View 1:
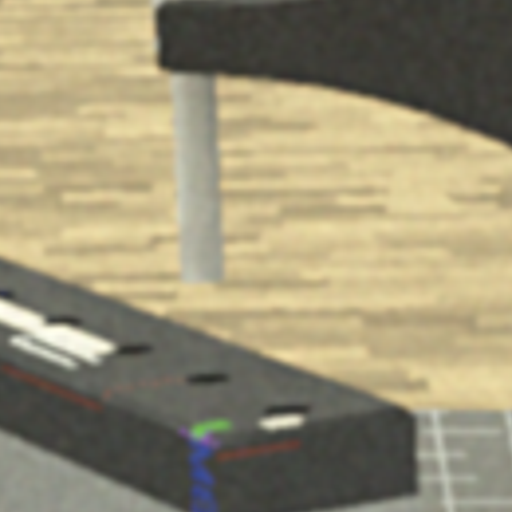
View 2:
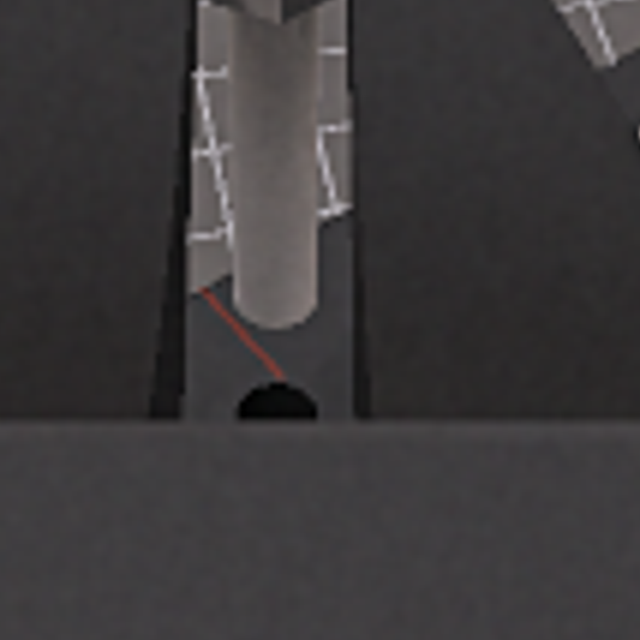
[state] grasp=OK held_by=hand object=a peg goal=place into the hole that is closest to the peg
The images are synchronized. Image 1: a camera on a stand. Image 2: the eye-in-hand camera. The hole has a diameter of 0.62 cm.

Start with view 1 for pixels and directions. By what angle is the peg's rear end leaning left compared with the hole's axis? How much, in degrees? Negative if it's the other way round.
0
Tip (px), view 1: (203, 279)
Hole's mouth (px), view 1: (207, 379)
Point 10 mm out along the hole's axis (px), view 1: (204, 305)
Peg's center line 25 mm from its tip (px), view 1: (194, 92)
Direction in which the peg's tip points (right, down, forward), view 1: [0.08, 0.96, 0.28]
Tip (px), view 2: (275, 295)
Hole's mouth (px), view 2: (276, 416)
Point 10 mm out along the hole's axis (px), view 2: (275, 328)
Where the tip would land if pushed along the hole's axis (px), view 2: (276, 417)
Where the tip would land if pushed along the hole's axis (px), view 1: (207, 379)
